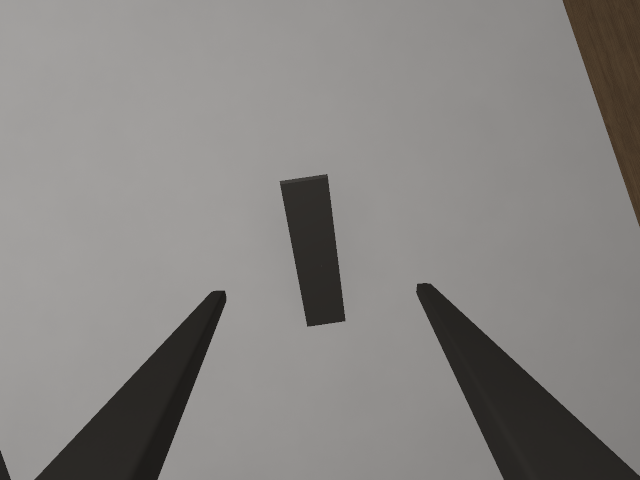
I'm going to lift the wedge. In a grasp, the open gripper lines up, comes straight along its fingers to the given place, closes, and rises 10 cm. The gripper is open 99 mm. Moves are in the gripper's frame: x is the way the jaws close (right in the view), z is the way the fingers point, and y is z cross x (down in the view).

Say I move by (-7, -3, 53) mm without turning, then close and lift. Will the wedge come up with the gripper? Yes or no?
Yes

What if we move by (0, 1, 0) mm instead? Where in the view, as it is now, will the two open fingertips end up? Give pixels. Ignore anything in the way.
(226, 296) and (416, 289)

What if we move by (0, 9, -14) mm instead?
(221, 326) and (423, 319)
